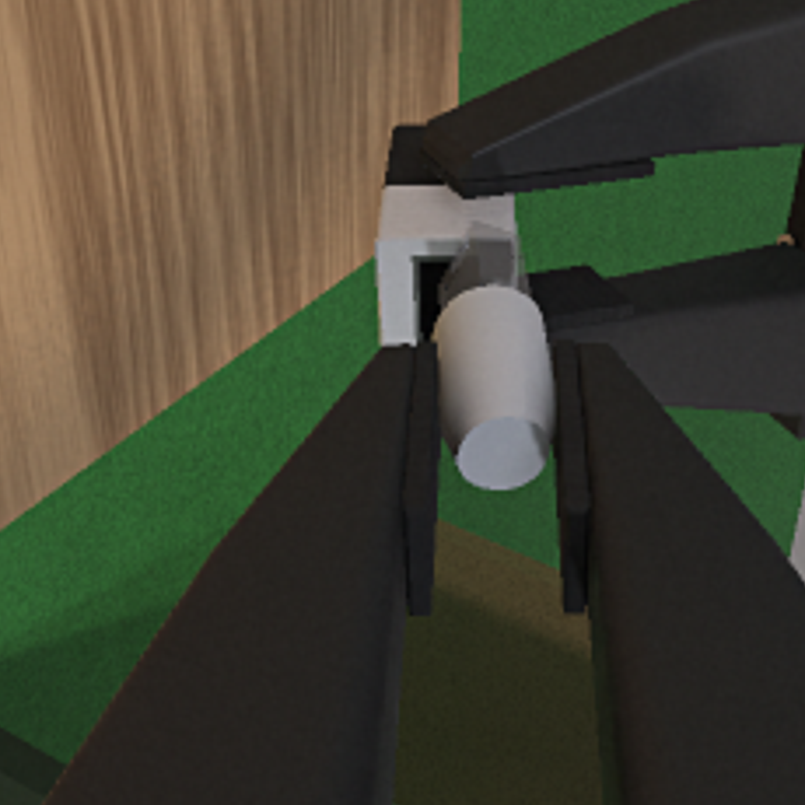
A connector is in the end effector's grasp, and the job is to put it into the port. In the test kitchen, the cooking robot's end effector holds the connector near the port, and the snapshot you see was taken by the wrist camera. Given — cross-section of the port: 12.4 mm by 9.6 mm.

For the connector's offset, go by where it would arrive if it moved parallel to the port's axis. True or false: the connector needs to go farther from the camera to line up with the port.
True

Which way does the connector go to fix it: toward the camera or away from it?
Away from the camera, 6.8 mm.

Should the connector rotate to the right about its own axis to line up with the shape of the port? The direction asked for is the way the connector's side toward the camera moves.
No

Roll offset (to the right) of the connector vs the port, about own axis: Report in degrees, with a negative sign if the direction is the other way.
24

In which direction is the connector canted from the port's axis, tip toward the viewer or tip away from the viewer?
Toward

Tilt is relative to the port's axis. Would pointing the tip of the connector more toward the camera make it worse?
Yes

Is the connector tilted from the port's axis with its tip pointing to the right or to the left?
Left

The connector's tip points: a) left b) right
a
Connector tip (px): x=478, y=260
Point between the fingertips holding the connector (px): x=496, y=389
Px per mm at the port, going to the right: 7.4
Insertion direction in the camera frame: [-0.01, -0.53, 0.85]
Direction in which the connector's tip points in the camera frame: [-0.09, -0.61, 0.78]
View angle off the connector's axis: 35 degrees
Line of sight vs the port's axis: 30 degrees

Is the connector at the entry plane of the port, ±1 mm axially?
Yes
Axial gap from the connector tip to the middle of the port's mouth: 0.0009 m
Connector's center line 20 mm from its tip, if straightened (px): x=476, y=340
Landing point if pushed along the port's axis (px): x=478, y=257
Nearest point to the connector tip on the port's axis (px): x=446, y=304
